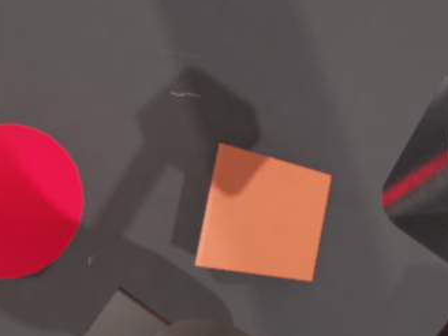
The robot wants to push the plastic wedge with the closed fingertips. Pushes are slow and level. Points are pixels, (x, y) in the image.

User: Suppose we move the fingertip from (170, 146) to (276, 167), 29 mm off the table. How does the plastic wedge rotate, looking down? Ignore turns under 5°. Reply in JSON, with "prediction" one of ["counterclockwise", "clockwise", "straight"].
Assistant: {"prediction": "clockwise"}
